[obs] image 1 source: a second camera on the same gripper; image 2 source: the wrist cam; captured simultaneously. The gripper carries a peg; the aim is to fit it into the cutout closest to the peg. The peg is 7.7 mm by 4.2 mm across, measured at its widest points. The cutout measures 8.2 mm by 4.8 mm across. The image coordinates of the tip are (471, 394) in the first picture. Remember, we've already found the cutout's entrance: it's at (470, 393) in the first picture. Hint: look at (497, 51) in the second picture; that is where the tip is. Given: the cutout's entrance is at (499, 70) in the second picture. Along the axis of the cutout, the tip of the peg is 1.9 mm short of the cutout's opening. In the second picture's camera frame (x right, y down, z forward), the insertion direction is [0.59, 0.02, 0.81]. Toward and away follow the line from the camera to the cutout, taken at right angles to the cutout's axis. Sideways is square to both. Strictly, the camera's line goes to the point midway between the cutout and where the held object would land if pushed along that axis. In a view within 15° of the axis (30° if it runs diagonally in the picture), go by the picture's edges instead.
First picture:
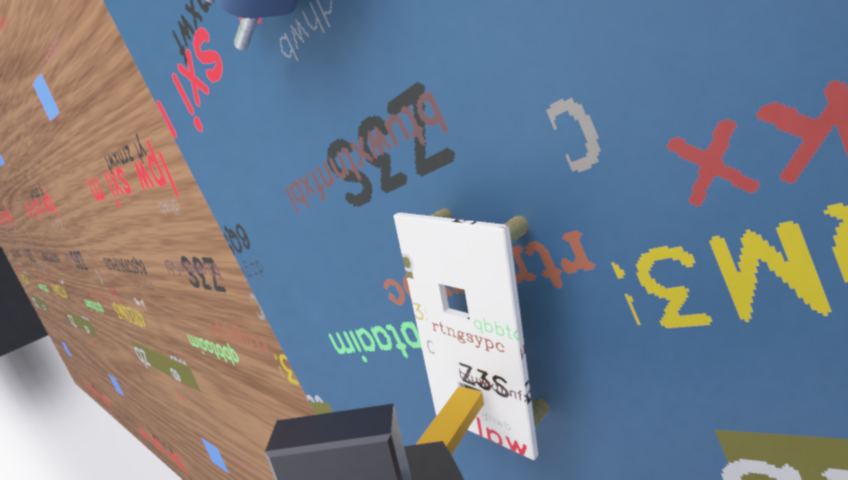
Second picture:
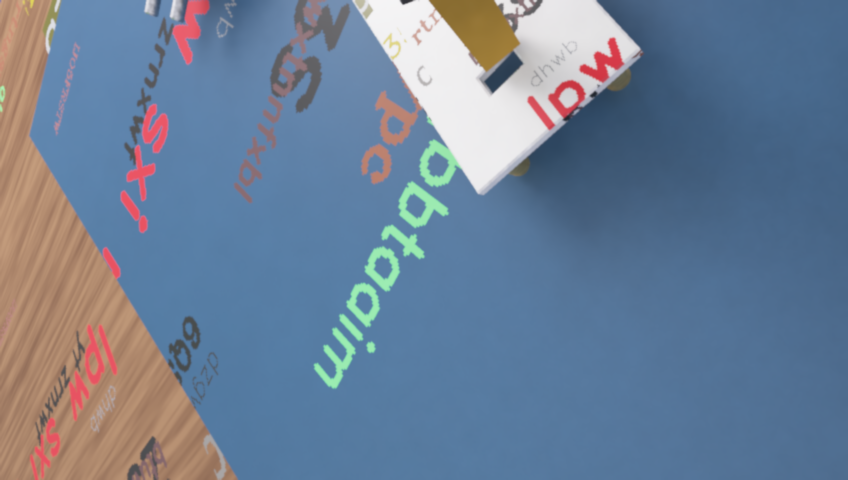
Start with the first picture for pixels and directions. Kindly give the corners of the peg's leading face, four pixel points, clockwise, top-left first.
(458, 385), (482, 390), (484, 402), (460, 397)
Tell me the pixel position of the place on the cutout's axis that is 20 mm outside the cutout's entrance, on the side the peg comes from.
(425, 436)
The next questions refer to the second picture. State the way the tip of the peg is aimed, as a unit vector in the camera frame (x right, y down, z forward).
[0.45, 0.14, 0.88]
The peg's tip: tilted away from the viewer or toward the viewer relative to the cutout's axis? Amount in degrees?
3° away
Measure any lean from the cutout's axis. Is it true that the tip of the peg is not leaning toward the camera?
Yes
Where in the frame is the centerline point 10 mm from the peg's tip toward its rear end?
(478, 23)
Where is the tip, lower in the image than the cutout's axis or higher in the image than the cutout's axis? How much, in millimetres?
2.6 mm higher
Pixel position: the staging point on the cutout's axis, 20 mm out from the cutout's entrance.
(438, 32)
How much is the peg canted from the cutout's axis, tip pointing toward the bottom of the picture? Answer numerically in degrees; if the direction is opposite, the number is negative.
11
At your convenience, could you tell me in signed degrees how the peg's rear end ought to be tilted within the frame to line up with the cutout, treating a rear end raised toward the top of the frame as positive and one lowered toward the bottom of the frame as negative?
-11°
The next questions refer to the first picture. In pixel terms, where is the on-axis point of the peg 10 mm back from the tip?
(455, 417)
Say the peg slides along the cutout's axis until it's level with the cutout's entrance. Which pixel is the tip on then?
(475, 390)
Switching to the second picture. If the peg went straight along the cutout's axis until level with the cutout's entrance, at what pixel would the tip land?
(502, 54)
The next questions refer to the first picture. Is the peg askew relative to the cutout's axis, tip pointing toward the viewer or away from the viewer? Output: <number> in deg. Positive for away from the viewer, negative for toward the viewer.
7
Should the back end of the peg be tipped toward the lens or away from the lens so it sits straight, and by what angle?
Away from the lens, 7°
